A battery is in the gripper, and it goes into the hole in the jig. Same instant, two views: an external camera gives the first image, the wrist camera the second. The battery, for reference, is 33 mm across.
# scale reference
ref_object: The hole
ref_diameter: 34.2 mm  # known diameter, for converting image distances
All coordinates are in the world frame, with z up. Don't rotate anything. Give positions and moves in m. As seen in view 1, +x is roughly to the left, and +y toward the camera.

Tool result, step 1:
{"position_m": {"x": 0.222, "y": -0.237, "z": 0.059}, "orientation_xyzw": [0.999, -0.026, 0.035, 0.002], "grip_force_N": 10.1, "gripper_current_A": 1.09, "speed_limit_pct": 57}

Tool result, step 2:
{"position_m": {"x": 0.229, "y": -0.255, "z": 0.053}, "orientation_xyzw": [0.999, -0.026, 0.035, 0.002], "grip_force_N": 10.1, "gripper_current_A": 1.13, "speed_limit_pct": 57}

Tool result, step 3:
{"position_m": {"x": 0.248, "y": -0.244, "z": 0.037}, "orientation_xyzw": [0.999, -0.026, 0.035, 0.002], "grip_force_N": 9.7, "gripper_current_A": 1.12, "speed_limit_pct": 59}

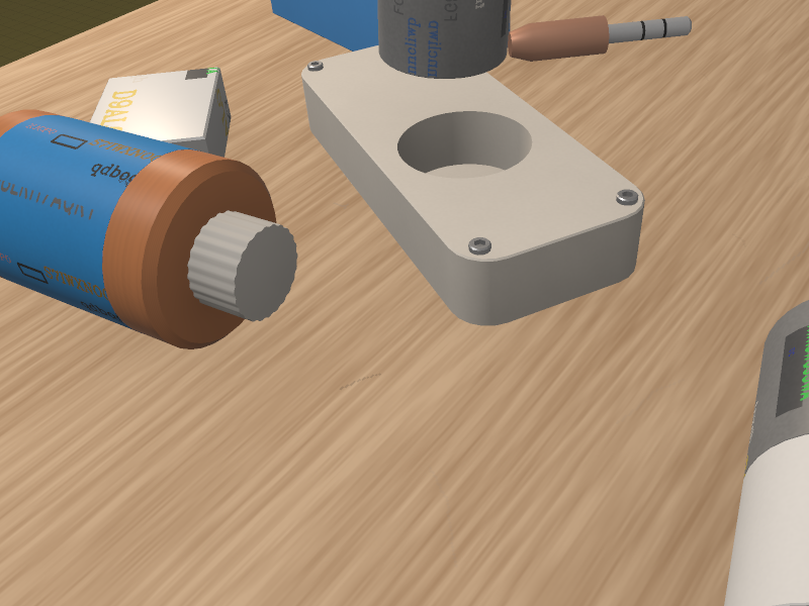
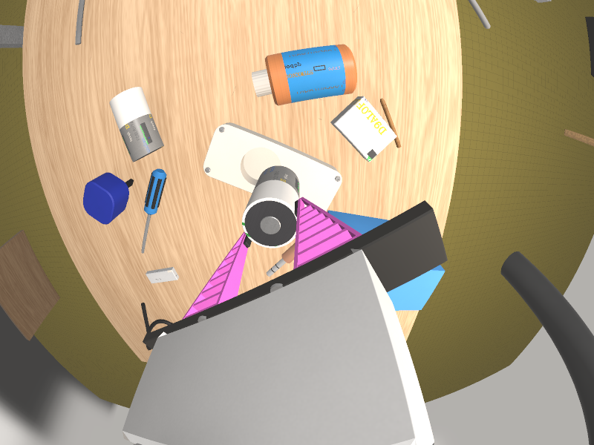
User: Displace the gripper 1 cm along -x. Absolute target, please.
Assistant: {"x": 0.238, "y": -0.244, "z": 0.037}
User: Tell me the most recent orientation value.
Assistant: [0.999, -0.026, 0.035, 0.002]
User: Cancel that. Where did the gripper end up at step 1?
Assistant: {"x": 0.222, "y": -0.237, "z": 0.059}
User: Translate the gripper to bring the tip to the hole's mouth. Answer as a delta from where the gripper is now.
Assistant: {"x": -0.006, "y": 0.018, "z": -0.017}
